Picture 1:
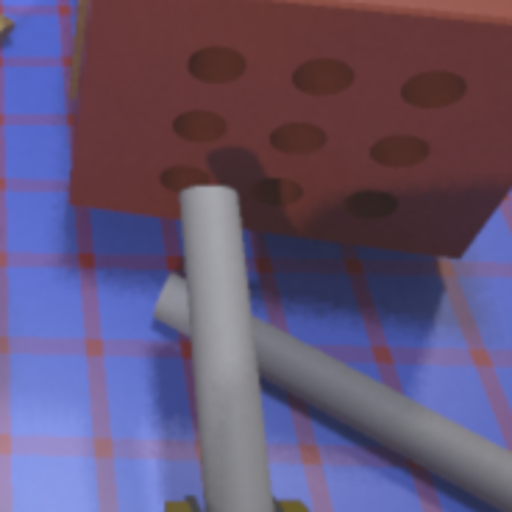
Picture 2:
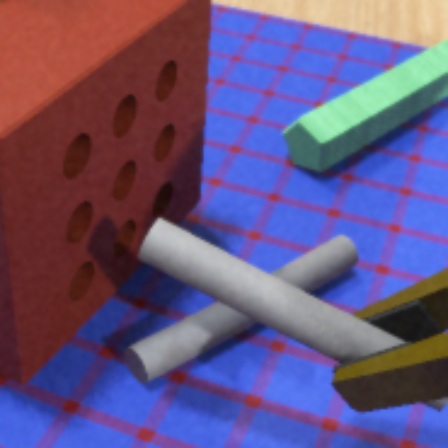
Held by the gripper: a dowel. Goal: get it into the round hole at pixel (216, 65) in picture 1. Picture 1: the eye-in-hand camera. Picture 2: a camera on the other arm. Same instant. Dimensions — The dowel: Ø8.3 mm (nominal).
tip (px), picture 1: (208, 195)
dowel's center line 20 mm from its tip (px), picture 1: (222, 336)
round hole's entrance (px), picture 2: (77, 156)
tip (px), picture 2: (149, 238)
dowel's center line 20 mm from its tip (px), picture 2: (249, 290)
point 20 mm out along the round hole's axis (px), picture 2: (174, 195)
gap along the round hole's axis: 15 mm
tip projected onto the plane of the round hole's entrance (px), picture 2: (80, 208)
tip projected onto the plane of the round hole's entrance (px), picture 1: (204, 115)

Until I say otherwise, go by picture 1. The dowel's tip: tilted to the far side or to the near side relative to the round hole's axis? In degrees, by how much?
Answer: 14 degrees to the near side

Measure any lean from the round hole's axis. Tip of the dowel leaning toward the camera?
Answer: Yes

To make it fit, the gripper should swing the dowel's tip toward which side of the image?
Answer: Right

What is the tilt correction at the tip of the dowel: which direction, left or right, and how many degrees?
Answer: Right, 3°

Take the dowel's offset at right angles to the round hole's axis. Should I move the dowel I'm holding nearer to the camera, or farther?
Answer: I should move it nearer.

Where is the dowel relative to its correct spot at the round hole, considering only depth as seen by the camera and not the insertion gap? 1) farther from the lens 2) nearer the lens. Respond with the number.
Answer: 1

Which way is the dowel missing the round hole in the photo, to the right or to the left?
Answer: It's missing it to the left.

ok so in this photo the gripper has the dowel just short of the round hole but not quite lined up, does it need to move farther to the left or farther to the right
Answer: farther to the right
